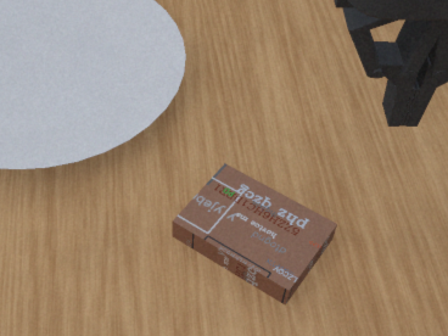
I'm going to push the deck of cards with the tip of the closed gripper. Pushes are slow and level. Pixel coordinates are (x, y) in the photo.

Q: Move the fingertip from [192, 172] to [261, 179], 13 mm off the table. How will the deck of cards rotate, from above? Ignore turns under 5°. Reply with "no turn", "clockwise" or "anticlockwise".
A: clockwise
